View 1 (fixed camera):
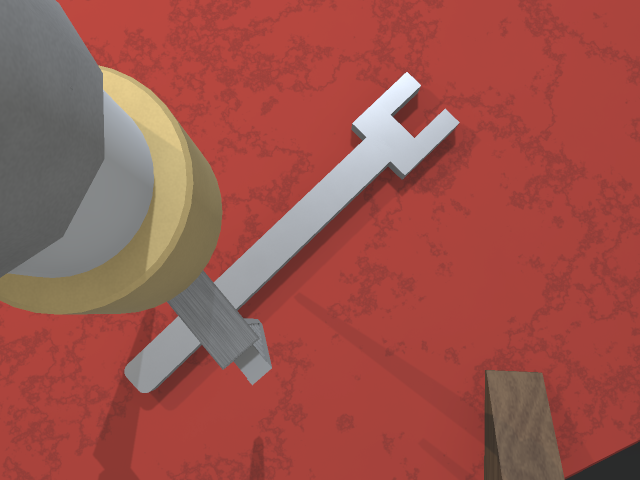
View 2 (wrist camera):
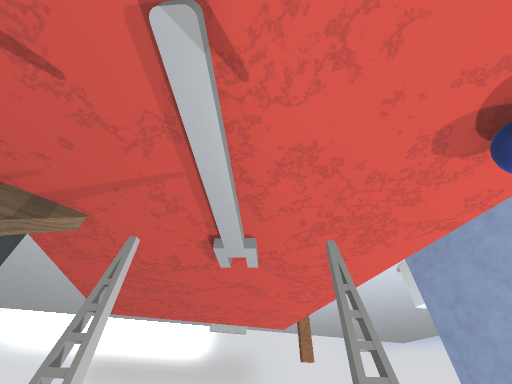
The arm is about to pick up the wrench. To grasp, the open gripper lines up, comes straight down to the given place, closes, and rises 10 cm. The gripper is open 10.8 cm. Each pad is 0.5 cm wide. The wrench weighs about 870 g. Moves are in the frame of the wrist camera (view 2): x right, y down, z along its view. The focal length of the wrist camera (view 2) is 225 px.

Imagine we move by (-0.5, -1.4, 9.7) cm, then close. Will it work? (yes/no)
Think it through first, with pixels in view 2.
Open fingertips: (183, 204) and (291, 207)
Their height above the table: 0.7 cm
Way in: clear.
The fingers overlap it by 0.7 cm from their tips.
Width at the pads: 2.4 cm
Once gripped, the pads press on it head-on.
Weight: about 870 g
Center of mass: (225, 205), 0.1 cm horizontally from the middle of where it's gripped
The pads can hold that.
Answer: yes

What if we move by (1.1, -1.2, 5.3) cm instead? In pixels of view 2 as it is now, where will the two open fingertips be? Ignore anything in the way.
(186, 210) and (319, 212)

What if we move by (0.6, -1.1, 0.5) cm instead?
(152, 218) and (333, 221)

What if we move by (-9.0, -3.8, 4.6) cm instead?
(54, 177) and (191, 180)

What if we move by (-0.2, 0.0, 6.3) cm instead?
(174, 223) and (300, 225)

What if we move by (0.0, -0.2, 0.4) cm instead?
(142, 233) and (324, 237)

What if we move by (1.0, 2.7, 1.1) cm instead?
(163, 278) and (336, 282)
